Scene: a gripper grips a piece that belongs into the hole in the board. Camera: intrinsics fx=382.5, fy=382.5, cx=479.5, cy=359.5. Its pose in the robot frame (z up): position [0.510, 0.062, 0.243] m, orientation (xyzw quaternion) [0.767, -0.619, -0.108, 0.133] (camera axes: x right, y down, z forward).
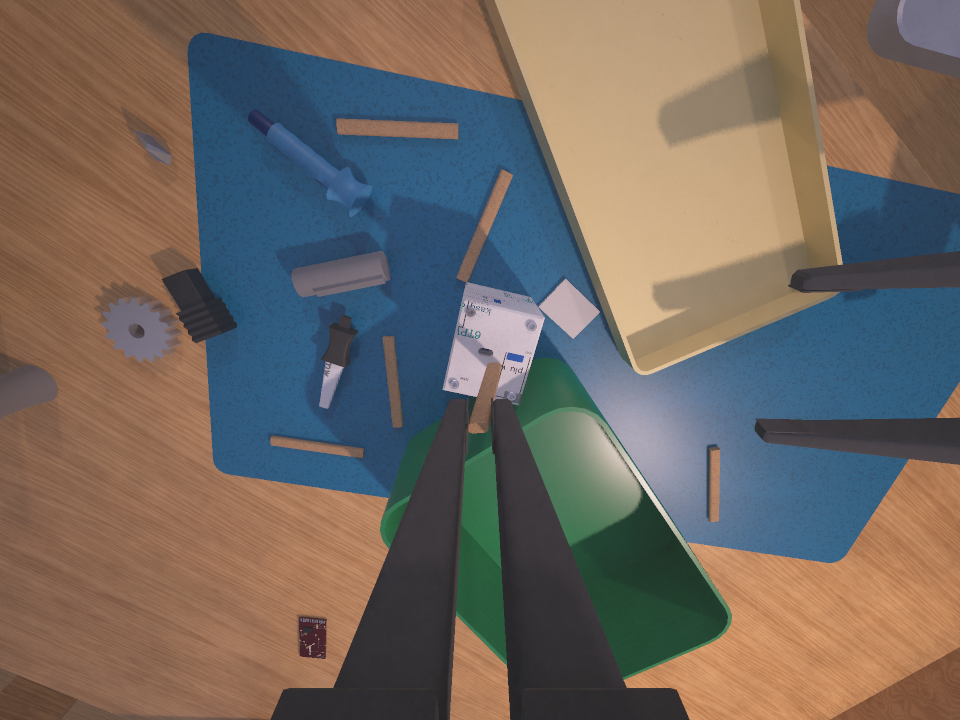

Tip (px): (494,366)
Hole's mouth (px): (485,352)
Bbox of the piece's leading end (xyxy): [486, 362, 501, 370]
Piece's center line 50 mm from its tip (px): (483,408)
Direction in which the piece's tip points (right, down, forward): [0.12, -0.32, 0.94]
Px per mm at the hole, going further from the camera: 1.8
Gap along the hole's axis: 0.6 mm
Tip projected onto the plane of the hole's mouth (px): (494,365)
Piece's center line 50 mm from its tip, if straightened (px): (498,410)

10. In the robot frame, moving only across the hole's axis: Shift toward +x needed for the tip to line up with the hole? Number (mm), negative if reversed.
6.2

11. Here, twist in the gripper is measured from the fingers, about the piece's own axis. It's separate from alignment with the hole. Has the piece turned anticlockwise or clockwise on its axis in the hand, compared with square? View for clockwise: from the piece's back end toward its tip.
Anticlockwise

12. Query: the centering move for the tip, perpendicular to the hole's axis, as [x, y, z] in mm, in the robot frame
[6.2, 5.9, 0.0]

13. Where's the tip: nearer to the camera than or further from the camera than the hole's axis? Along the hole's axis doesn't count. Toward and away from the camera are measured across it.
Further

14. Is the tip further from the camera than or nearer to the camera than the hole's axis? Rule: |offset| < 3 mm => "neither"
Further

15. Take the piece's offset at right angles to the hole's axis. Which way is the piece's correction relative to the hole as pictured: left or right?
Left

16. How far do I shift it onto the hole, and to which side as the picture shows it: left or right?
3.9 mm to the left

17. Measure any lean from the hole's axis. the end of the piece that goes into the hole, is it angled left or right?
right

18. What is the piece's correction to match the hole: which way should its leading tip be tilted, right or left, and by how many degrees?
Left, 6.9 degrees

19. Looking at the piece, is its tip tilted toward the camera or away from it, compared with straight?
away

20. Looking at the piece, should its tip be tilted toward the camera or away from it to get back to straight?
toward

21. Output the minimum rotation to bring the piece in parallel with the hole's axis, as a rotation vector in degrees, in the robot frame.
[7, 0, 0]

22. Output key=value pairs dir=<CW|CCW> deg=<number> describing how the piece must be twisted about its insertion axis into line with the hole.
dir=CW deg=20.8

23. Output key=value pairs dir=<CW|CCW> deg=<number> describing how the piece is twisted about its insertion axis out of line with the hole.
dir=CCW deg=20.8

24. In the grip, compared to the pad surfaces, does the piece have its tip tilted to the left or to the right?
Right
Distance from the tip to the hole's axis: 8.6 mm
